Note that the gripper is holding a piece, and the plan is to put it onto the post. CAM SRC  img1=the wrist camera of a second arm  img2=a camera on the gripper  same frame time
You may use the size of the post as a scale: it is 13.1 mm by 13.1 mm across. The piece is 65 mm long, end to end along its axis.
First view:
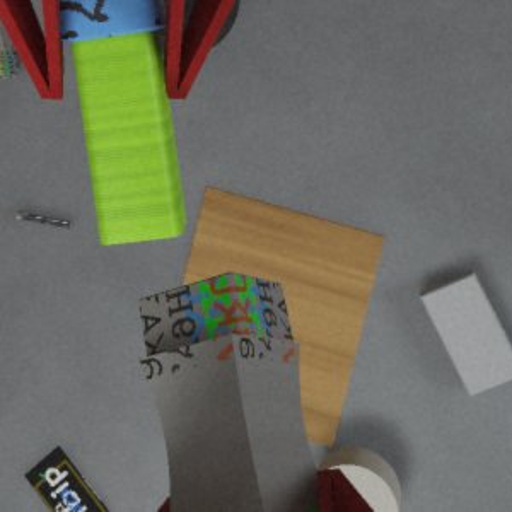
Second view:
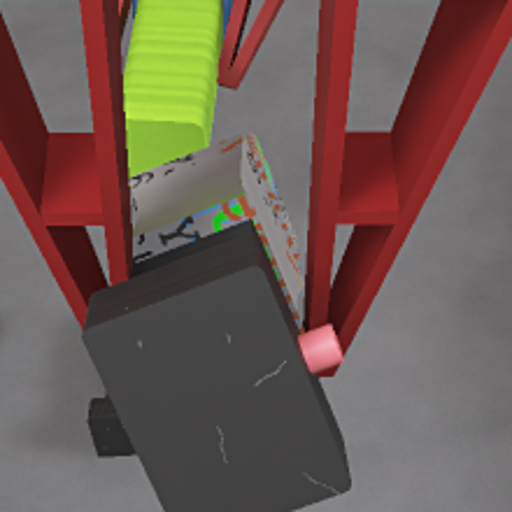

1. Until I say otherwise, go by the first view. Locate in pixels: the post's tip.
(144, 231)
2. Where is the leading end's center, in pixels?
(210, 291)
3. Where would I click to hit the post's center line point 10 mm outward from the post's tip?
(153, 292)
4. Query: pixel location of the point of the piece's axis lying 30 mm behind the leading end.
(247, 489)
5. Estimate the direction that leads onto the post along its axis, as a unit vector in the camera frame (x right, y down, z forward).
[-0.14, -0.99, -0.04]
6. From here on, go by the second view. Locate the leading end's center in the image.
(217, 210)
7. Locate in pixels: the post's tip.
(159, 155)
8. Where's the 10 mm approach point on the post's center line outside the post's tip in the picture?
(151, 203)
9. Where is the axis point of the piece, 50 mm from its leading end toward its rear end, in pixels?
(219, 352)
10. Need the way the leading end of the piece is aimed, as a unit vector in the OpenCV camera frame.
[-0.01, -0.40, 0.92]
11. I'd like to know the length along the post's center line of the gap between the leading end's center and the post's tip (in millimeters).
10.9 mm
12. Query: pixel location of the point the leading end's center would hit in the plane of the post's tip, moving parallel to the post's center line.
(223, 157)
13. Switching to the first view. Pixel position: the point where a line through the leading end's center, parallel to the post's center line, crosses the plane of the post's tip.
(201, 225)
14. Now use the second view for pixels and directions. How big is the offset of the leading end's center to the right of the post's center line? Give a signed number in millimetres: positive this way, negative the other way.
+9.3
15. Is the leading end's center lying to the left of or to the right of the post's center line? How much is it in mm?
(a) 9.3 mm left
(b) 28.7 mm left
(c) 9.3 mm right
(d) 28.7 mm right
c
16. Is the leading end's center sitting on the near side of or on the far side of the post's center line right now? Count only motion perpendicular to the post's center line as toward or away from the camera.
near side
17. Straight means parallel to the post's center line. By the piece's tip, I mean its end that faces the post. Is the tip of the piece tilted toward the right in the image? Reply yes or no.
no
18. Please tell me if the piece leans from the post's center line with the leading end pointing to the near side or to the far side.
far side
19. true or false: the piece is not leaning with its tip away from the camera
false
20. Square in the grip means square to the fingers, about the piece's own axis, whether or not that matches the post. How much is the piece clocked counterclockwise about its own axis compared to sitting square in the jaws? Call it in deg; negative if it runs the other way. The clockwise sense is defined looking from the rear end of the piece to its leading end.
+22
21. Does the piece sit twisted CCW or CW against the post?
It sits twisted 23° CCW.
